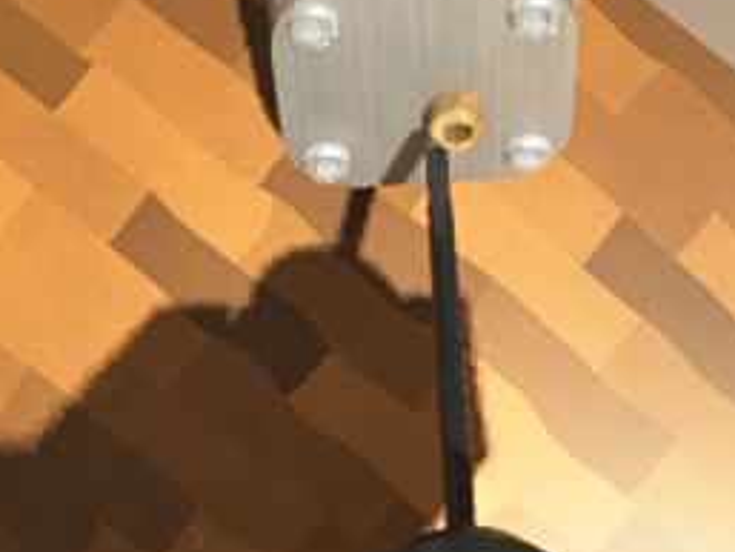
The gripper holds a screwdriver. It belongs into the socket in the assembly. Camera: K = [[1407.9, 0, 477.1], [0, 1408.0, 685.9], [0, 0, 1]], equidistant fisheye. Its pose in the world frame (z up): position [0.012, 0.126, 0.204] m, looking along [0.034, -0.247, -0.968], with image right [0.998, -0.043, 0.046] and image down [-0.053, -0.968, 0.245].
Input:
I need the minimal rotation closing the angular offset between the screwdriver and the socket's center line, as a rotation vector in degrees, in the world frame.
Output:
[0, 0, 0]
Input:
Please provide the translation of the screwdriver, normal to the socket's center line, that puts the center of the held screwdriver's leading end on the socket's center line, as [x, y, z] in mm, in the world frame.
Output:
[2.8, 0.8, 0.9]
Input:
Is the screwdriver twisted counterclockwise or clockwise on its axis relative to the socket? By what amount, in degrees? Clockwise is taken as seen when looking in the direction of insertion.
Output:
Can't tell exactly from this view: somewhere between 14.0° clockwise and 22.0° counterclockwise. A closer look or another angle would help.
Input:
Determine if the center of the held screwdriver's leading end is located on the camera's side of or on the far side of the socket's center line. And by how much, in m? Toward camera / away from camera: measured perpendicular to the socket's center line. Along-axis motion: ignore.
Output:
Far side, 0.0011 m
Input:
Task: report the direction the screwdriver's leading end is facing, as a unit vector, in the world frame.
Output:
[0.00, 0.76, -0.65]
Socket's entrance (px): (457, 132)
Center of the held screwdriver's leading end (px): (436, 153)
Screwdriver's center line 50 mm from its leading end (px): (457, 477)
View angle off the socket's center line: 41.3°
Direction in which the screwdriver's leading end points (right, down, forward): [-0.06, -0.90, 0.44]
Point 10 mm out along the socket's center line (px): (461, 186)
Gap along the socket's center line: 0.0024 m
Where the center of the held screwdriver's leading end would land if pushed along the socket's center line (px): (435, 140)
